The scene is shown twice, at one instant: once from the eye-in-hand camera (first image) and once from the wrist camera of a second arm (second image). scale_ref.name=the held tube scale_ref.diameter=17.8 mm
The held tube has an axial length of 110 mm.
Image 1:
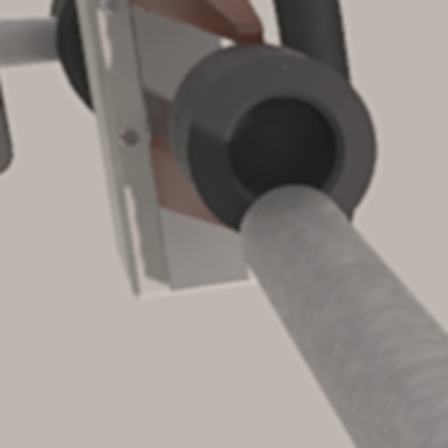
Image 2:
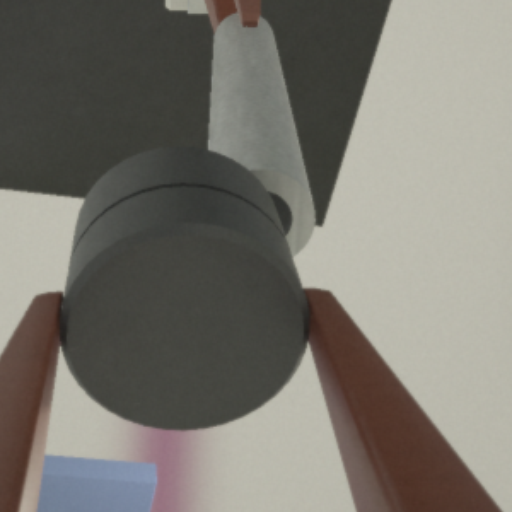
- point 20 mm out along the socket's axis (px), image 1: (315, 176)
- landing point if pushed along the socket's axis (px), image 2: (263, 233)
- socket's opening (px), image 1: (285, 152)
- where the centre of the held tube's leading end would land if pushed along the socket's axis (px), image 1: (286, 229)
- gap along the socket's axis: 0.0043 m
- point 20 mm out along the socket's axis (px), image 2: (173, 183)
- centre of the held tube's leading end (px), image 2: (259, 219)
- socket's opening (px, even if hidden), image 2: (177, 240)
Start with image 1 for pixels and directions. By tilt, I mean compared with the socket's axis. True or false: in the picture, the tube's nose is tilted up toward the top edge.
True
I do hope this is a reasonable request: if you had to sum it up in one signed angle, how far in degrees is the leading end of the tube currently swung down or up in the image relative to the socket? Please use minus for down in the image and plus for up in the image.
+6°
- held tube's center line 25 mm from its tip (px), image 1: (334, 293)
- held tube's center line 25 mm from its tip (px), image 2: (254, 157)
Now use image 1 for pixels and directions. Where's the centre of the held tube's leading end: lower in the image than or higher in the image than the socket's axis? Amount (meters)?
0.0134 m lower
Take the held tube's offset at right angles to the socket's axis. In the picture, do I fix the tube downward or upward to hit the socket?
Fix it upward in the picture.
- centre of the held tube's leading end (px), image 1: (292, 236)
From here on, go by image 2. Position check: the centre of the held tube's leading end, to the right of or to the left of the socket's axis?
right
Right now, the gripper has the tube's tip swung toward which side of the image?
Left
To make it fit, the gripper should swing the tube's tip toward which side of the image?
Right
